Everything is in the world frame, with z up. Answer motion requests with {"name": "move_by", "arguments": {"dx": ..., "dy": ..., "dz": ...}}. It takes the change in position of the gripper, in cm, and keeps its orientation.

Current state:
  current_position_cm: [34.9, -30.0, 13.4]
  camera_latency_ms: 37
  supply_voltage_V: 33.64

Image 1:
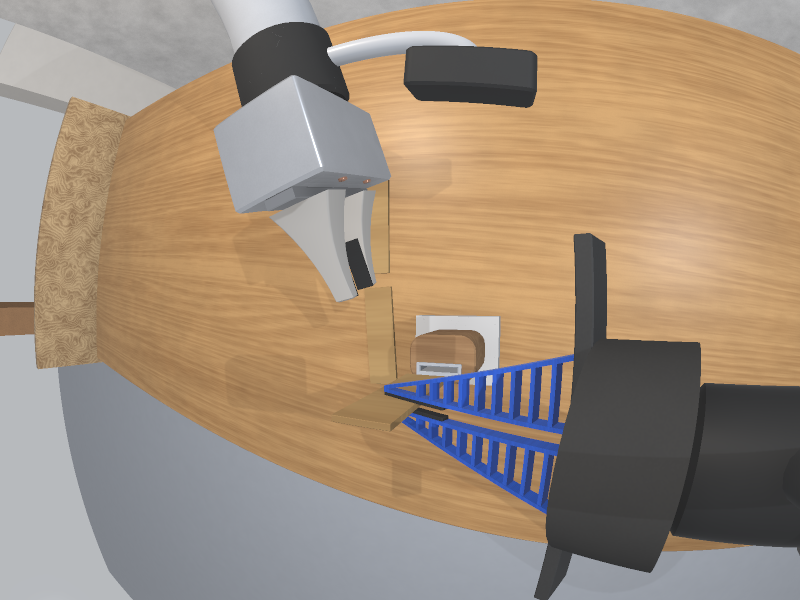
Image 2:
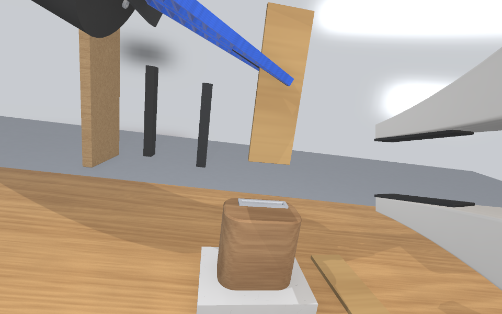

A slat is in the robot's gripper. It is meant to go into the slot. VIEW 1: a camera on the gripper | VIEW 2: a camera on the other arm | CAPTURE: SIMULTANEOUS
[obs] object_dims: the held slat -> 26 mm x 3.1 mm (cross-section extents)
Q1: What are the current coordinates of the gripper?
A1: [34.9, -30.0, 13.4]
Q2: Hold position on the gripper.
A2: {"name": "move_by", "arguments": {"dx": 0.0, "dy": 0.0, "dz": 0.0}}
